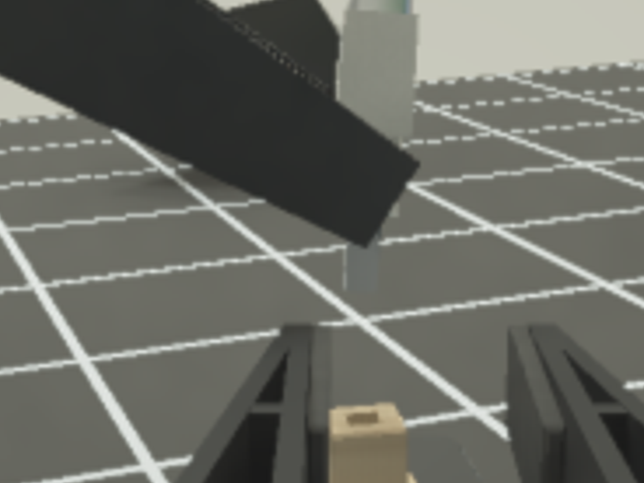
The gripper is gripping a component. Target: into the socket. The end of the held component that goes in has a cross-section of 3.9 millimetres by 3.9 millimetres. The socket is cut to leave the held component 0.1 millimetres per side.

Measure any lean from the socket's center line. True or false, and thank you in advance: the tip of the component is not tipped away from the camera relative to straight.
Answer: True
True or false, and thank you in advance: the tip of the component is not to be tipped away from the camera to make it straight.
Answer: False
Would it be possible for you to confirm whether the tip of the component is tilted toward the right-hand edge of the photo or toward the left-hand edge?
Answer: It is tilted toward the left-hand edge.
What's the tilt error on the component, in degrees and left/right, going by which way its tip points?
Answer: 6.2° left
